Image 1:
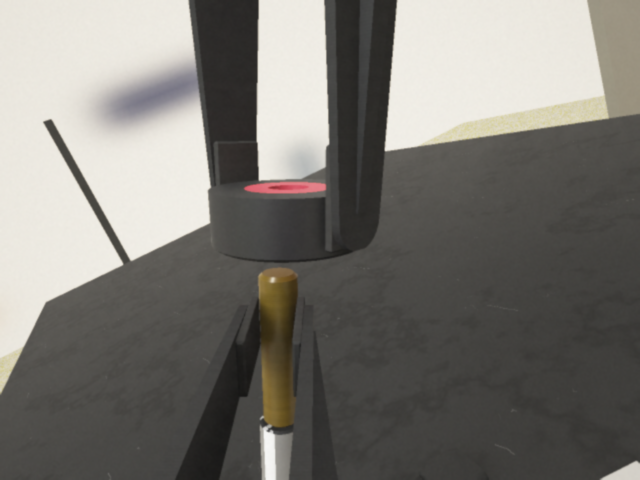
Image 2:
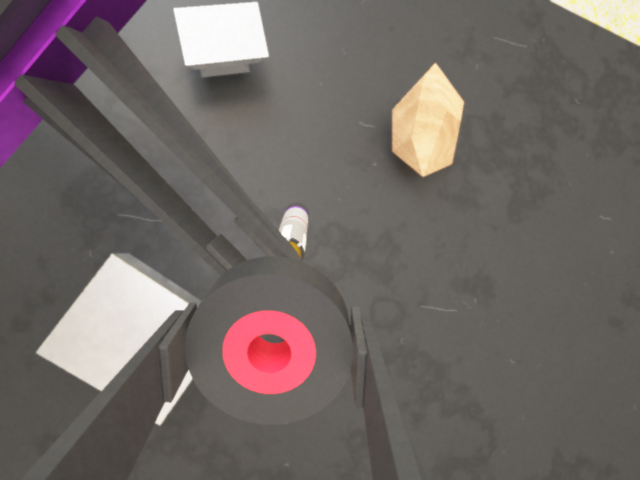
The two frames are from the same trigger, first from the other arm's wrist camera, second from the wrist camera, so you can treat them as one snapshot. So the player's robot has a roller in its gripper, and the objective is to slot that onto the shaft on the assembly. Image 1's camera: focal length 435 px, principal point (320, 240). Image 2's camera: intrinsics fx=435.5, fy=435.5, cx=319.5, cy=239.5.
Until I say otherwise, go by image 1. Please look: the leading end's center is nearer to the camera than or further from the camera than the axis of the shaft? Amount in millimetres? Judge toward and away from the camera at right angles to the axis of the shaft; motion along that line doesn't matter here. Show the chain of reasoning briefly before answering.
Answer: Image 1: leading end at (289, 241), shaft at (277, 272)
Image 2: leading end at (274, 325), shaft at (277, 299)
Let g be the gap along the axis, d the offset away from image 1's camera, and s the offset to the right in image 1
s ≈ 3.1 mm
In image 1 it looks 7.6 mm out along the axis: 0.95 g + 0.31 d = 7.6
In image 2 it looks 1.0 mm across the axis (right is positive): 0.88 d - 0.48 s = 1.0
Solving: g = 7.1 mm, d = 2.8 mm
Final answer: Further, 2.8 mm
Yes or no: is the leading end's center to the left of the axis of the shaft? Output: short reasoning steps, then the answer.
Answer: Leading end at (289, 241), shaft at (277, 272)
Gap along the axis ≈ 7.1 mm
Pushed straight on, it lands at (290, 268)
Its miss has a component of 12.4 px to the right
Scale that way ≈ 4.0 px/mm
Offset = 12.4 / 4.0 = 3.1 mm
Final answer: No
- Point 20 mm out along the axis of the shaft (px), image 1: (275, 191)
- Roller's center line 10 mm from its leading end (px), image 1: (288, 202)
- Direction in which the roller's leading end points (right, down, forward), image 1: [0.01, 0.97, 0.24]
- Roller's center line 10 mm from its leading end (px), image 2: (270, 345)
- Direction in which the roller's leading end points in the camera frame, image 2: [-0.01, -0.27, 0.96]
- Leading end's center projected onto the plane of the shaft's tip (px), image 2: (277, 313)
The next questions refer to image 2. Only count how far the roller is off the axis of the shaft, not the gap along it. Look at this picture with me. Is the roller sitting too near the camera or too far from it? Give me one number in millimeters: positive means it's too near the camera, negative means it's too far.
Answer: -4.1 mm
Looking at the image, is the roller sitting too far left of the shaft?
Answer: No
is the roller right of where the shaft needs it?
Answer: yes
